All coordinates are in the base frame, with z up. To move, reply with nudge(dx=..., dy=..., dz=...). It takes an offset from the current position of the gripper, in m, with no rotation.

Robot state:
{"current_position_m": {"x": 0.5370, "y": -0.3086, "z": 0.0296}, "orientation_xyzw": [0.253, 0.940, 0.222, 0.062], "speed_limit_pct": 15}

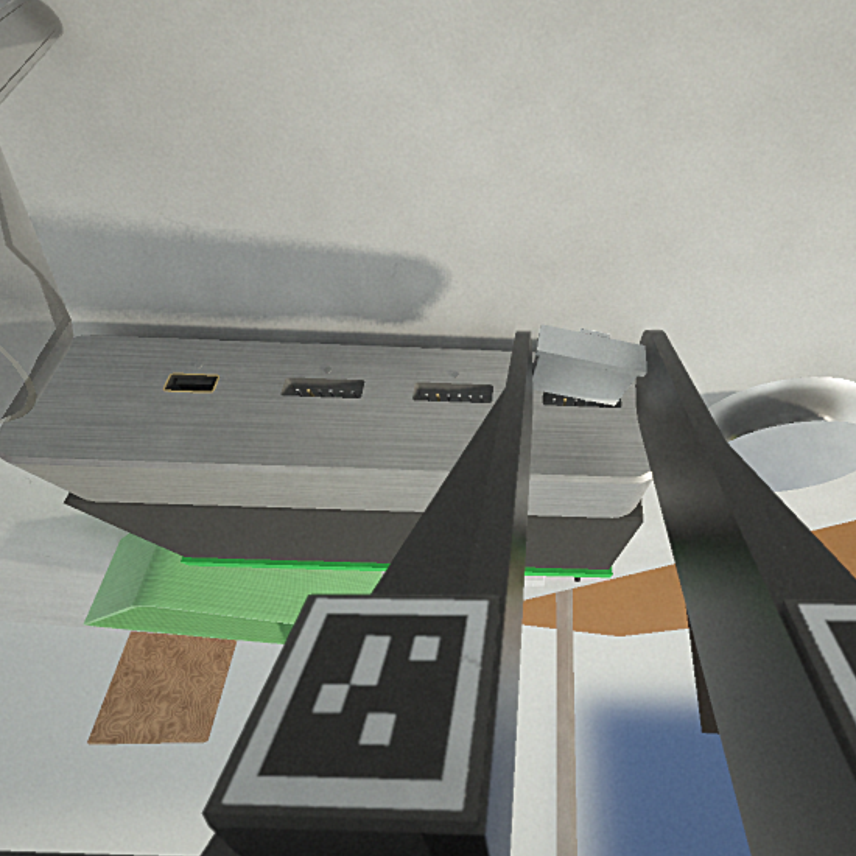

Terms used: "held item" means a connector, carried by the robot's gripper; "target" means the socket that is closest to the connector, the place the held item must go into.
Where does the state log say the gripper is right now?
{"x": 0.5370, "y": -0.3086, "z": 0.0296}

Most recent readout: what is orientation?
[0.253, 0.940, 0.222, 0.062]

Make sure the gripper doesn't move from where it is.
nudge(dx=0.0000, dy=0.0000, dz=0.0000)
